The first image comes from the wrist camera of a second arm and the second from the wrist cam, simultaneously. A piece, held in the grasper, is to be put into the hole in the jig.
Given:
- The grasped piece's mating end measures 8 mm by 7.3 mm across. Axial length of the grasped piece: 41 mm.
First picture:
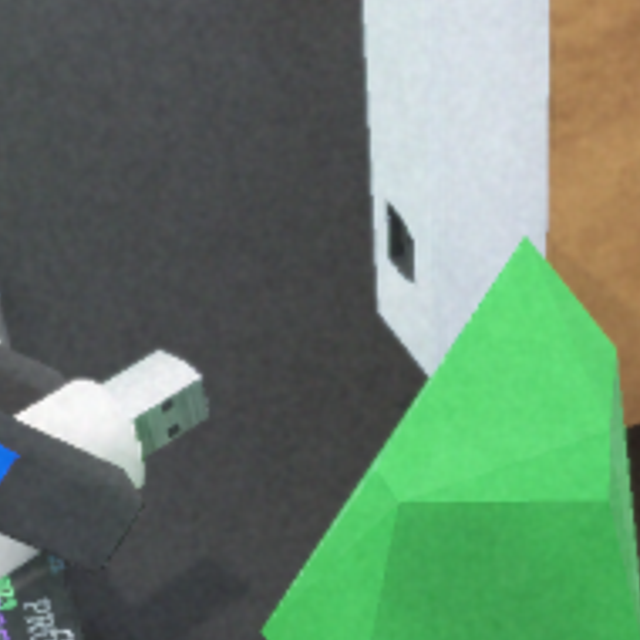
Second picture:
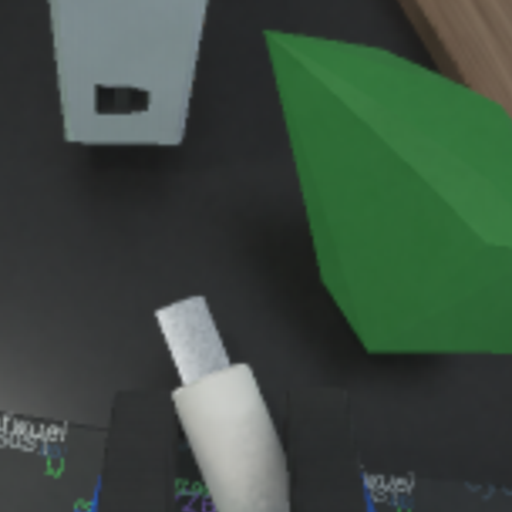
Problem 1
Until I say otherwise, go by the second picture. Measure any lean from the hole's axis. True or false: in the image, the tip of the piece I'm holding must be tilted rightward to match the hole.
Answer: True
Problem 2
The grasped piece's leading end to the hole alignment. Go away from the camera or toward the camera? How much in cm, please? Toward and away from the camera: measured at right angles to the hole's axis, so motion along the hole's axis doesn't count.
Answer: Toward, 0.50 cm
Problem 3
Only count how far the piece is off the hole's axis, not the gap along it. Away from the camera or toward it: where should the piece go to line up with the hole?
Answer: Toward it
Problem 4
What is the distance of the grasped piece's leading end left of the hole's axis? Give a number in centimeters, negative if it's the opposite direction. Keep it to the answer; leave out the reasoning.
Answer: -0.98
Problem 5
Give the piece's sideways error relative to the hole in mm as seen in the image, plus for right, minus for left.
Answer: +9.8 mm
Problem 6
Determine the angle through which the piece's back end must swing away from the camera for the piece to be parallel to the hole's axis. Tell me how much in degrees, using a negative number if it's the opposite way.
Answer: -2
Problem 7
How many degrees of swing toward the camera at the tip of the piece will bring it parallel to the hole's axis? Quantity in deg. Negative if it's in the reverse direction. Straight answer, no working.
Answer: -2
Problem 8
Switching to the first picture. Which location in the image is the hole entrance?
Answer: (400, 245)
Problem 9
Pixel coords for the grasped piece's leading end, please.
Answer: (186, 386)
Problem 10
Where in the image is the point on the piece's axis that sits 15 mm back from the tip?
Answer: (90, 446)
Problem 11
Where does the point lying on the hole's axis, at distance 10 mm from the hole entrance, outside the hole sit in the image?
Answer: (327, 265)
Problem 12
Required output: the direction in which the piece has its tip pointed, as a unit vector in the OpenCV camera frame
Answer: [0.69, -0.51, 0.52]
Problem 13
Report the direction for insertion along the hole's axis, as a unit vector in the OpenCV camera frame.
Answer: [0.91, -0.29, 0.30]
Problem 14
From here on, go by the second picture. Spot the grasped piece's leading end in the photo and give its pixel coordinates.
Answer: (179, 306)
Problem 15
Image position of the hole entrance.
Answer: (121, 100)
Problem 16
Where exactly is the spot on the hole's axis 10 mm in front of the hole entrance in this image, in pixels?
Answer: (119, 155)
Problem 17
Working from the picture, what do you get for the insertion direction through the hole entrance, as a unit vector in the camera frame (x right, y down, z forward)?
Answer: [-0.01, -0.99, 0.15]
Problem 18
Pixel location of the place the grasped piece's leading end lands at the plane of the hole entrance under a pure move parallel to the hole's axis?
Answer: (182, 116)
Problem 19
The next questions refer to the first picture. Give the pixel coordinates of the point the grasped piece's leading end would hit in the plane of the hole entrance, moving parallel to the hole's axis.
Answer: (434, 317)
